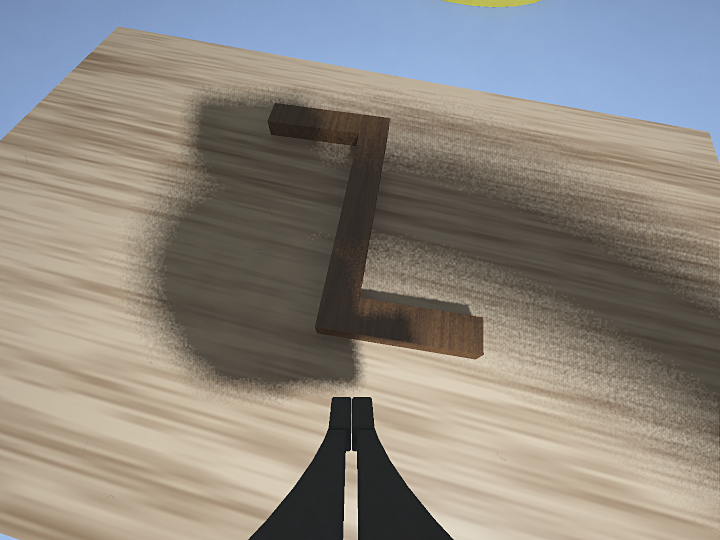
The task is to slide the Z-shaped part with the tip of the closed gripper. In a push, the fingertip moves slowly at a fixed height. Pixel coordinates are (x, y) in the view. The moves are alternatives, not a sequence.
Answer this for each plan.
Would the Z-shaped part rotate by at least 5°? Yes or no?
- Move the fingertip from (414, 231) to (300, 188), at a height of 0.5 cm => No
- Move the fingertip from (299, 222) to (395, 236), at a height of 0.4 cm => Yes
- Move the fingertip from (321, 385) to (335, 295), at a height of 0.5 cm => No
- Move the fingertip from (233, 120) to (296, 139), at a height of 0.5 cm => No
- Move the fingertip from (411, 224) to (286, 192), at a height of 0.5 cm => No
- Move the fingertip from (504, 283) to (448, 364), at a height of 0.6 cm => Yes
